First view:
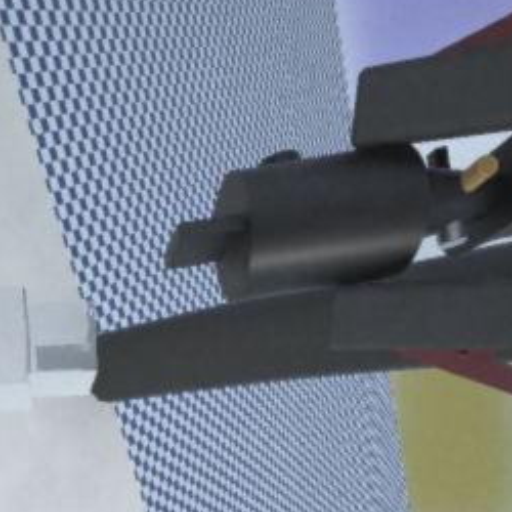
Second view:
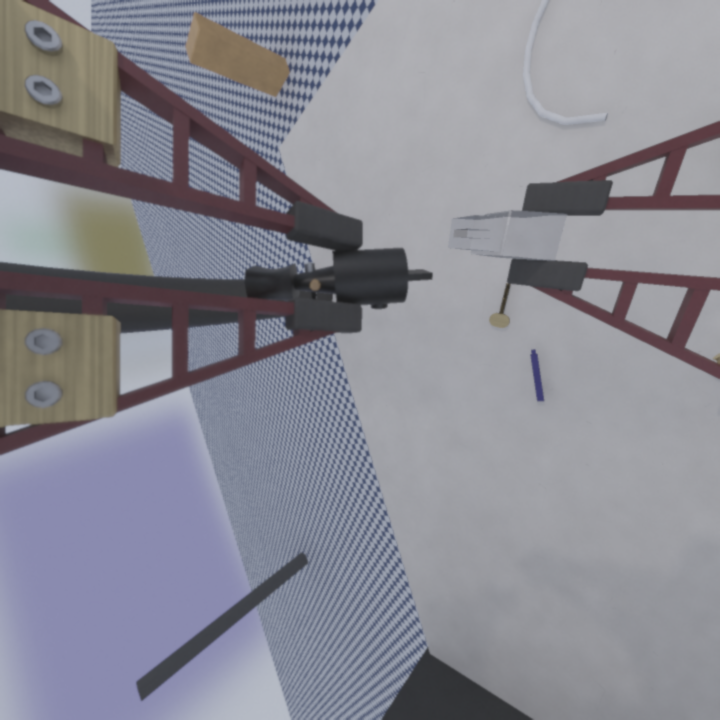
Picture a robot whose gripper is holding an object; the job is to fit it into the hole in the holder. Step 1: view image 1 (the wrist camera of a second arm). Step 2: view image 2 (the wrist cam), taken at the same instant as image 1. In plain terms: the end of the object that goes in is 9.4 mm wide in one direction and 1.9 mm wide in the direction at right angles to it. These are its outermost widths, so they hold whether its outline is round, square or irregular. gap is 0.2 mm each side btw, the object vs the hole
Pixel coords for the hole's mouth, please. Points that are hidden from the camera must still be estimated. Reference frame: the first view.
(91, 351)
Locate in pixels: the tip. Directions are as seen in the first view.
(170, 248)
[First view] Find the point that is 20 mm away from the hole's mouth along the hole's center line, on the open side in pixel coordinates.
(249, 344)
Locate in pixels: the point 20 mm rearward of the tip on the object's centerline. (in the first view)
(341, 221)
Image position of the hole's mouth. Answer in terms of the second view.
(460, 233)
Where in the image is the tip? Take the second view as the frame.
(427, 274)
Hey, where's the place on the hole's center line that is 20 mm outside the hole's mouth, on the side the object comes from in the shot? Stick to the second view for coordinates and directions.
(390, 229)
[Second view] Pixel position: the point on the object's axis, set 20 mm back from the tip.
(355, 278)
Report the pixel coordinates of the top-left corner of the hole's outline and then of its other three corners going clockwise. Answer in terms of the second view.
(454, 229), (468, 228), (466, 237), (453, 237)
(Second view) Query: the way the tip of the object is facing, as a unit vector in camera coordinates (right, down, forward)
[0.99, -0.08, 0.08]
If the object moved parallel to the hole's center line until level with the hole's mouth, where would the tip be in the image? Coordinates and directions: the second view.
(460, 275)
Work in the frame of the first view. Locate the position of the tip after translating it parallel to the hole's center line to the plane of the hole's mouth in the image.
(91, 253)
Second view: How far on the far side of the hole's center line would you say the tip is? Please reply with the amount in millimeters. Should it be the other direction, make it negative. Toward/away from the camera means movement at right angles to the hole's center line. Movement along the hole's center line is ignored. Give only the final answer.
-4.4
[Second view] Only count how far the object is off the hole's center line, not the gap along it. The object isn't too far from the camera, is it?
No, it isn't.
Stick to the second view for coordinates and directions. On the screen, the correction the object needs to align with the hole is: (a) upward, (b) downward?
(a) upward
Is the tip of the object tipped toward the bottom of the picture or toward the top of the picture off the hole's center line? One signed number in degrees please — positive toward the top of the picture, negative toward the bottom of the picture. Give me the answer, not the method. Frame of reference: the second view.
5.5
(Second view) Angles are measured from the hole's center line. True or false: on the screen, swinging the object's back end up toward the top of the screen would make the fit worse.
False
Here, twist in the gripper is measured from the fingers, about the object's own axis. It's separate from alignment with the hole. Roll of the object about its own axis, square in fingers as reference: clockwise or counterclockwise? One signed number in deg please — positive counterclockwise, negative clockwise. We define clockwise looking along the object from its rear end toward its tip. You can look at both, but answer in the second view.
-21.2
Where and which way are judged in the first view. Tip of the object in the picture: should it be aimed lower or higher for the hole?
higher
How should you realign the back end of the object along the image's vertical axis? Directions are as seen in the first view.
Tilt it down
